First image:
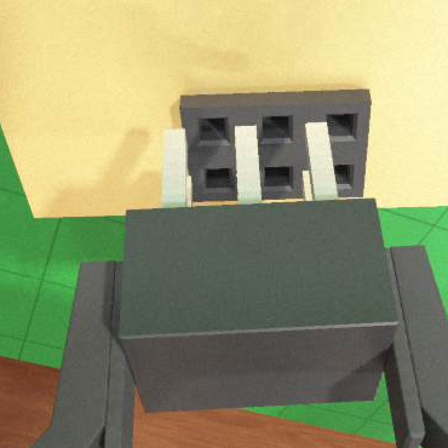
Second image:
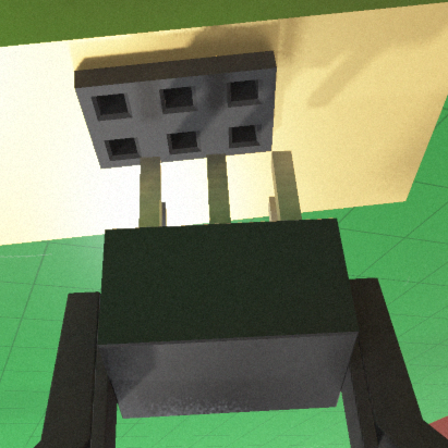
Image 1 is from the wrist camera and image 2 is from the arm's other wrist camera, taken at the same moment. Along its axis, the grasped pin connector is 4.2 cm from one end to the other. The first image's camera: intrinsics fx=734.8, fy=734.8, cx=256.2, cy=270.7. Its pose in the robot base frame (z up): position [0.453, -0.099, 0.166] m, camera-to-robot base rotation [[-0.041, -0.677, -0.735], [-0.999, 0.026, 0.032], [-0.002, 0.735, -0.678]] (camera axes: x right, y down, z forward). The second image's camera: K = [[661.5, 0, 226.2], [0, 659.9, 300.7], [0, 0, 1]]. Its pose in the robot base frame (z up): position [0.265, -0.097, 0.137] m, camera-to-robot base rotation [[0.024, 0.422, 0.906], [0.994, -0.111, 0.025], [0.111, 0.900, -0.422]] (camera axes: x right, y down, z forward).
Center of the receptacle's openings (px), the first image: (276, 155)
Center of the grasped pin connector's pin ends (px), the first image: (246, 157)
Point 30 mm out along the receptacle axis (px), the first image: (279, 268)
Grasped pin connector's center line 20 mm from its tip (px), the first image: (252, 248)
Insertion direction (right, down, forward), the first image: [0.00, -0.74, 0.68]
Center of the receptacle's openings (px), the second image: (181, 122)
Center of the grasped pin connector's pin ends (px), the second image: (216, 184)
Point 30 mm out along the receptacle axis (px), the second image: (196, 261)
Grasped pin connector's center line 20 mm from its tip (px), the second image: (222, 267)
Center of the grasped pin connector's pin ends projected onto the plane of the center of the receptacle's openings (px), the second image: (211, 144)
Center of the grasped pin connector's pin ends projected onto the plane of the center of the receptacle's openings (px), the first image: (246, 125)

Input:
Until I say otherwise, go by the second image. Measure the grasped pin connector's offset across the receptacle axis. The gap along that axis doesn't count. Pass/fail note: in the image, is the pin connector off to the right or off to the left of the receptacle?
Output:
Off to the right

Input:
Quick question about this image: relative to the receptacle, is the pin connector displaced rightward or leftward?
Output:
It's displaced rightward.

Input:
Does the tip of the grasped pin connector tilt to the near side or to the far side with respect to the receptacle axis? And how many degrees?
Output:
Far side, 9°

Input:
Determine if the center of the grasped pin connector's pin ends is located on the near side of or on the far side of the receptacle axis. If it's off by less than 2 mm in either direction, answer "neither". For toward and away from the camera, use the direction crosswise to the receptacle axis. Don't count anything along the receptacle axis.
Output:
Far side
